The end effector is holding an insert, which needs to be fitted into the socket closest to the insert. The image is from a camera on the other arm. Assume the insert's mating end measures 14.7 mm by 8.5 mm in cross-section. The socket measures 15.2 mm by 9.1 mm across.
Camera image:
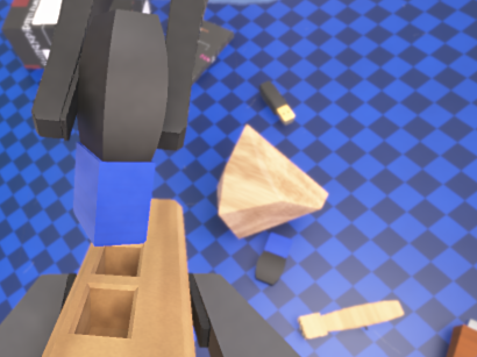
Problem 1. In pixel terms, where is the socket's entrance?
(106, 307)
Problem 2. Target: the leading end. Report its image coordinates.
(106, 227)
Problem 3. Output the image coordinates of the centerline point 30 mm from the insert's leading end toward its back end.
(121, 38)
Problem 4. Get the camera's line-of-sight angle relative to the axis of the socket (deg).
56°
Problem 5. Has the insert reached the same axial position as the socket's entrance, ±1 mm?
no
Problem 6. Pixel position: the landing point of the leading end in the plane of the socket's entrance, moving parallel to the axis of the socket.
(106, 308)
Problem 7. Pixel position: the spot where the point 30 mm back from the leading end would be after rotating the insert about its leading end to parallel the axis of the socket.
(105, 37)
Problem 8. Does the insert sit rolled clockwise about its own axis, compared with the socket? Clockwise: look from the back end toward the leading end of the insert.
no
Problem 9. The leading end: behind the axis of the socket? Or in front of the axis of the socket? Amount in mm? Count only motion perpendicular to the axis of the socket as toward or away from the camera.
in front, 0.2 mm
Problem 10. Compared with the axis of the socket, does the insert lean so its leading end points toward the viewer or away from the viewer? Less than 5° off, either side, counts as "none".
none
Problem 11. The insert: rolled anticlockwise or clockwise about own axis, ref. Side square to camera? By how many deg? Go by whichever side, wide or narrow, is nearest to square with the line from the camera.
anticlockwise, 18°
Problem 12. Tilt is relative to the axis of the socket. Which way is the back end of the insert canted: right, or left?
It's canted right.
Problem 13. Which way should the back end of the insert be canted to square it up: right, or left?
It should be canted left.
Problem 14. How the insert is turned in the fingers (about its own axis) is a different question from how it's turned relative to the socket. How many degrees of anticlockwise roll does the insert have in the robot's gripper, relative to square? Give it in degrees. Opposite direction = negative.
25
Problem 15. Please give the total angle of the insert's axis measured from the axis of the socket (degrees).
4°
